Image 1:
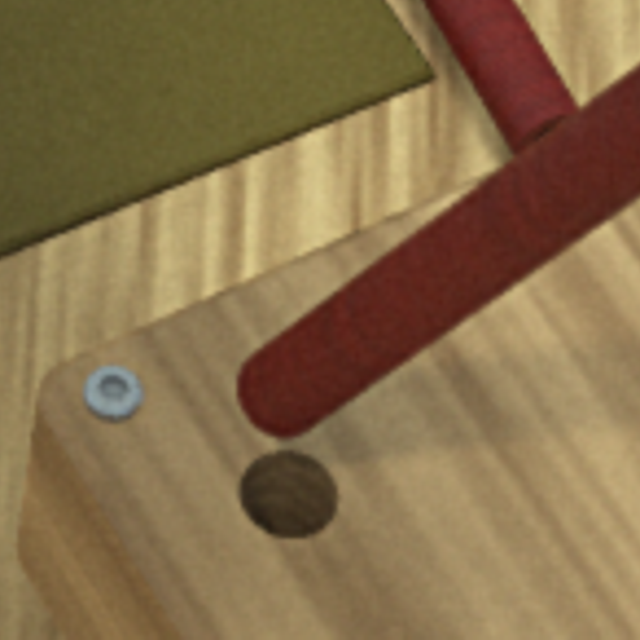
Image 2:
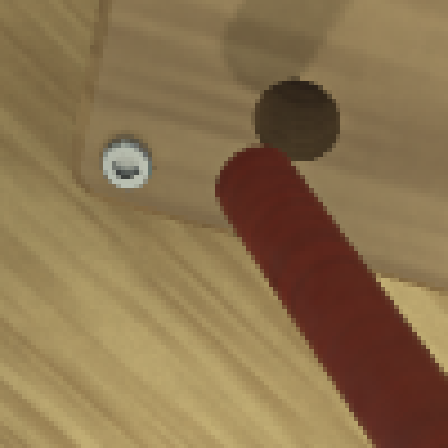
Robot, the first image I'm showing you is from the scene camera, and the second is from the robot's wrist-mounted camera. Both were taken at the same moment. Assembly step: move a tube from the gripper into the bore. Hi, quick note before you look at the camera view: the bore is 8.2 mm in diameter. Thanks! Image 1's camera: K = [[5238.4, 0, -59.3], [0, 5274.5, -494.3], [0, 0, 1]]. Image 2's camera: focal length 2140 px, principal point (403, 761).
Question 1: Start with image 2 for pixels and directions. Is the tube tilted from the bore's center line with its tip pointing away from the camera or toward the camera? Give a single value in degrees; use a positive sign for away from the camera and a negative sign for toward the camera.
6
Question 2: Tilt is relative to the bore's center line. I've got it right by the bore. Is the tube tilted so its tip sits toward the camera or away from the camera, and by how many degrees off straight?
Tip away from the camera, 6°
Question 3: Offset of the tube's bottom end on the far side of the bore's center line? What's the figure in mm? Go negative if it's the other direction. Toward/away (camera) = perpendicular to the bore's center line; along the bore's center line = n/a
1
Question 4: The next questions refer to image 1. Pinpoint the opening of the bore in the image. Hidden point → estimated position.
(288, 494)
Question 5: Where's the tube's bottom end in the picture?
(279, 392)
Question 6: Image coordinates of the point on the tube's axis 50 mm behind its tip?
(548, 197)
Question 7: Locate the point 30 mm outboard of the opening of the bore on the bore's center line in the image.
(331, 293)
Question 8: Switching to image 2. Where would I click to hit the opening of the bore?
(297, 121)
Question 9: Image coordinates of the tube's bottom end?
(256, 186)
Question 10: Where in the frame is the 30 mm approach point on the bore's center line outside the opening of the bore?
(270, 283)
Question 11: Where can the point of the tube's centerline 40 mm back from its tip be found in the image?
(406, 405)
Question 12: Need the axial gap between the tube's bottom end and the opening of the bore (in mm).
13 mm
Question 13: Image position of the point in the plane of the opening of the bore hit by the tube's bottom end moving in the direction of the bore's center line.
(268, 122)
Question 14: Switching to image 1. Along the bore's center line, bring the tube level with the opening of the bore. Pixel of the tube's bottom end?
(263, 474)
